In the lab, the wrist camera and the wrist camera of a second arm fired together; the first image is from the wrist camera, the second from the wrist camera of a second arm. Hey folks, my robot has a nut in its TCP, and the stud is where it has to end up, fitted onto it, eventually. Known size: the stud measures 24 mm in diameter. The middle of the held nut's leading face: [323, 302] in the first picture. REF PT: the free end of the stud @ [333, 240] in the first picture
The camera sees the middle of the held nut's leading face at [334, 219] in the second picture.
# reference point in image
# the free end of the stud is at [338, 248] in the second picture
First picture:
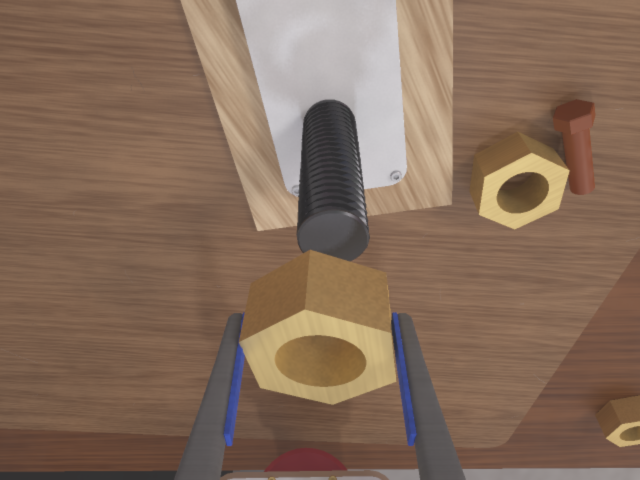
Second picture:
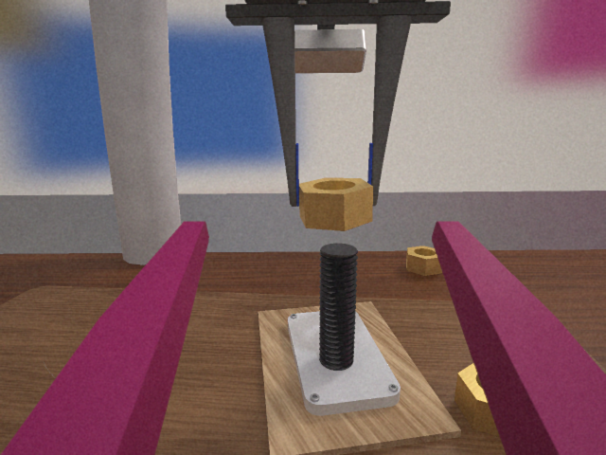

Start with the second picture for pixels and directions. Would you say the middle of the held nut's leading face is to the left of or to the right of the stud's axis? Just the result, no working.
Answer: Left
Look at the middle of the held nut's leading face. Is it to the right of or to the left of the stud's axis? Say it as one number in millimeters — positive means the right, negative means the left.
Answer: -2.6
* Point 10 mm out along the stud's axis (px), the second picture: [339, 233]
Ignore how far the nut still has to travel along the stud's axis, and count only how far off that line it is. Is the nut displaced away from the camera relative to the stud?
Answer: No
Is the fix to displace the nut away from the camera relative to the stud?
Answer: Yes
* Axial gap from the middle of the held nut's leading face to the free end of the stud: 20.9 mm
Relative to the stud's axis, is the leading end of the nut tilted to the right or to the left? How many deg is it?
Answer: Right, 2 degrees
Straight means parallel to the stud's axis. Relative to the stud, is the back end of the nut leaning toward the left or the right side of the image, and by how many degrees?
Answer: Toward the left side, 2 degrees
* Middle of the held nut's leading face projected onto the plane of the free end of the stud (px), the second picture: [334, 252]
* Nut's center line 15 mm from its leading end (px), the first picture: [321, 345]
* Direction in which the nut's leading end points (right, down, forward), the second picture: [0.06, 0.94, 0.33]
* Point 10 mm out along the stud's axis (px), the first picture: [333, 261]
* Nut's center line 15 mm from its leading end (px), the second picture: [334, 194]
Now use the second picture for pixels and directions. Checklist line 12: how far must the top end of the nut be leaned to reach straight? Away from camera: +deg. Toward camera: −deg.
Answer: 3°
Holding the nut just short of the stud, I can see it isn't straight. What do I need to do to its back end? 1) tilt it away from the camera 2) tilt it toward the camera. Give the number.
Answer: 1
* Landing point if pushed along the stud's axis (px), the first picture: [323, 255]
